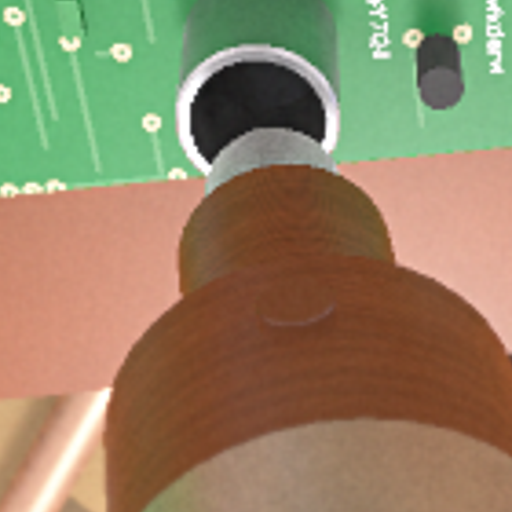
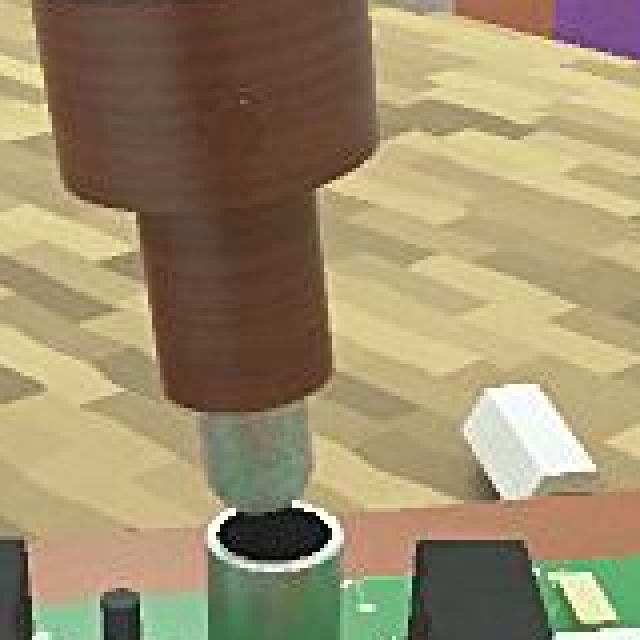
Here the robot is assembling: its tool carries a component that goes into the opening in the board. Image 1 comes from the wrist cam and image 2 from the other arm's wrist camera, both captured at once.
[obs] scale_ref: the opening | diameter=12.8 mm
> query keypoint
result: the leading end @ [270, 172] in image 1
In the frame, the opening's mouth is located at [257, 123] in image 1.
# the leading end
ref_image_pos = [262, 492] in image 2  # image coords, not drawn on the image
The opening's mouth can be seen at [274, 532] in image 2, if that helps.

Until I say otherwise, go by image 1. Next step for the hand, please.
Tilt the component's back end 6 deg to the left, pivoting on its leading end. Shift the component 1 mm to the left and 3 mm nearer to the camera. Then push it straight in.
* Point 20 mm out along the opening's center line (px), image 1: [252, 242]
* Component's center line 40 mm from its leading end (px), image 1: [315, 439]
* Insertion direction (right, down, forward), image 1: [-0.03, -0.68, 0.73]
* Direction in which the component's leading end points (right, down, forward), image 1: [-0.13, -0.67, 0.73]
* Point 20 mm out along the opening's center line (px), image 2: [273, 367]
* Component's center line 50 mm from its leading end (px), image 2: [205, 45]
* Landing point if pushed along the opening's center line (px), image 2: [262, 519]
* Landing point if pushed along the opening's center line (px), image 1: [271, 154]
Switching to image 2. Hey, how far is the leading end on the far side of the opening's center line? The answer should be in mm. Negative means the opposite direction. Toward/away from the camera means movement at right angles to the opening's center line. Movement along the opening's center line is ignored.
3
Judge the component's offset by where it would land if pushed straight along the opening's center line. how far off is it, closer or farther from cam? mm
farther, 3 mm
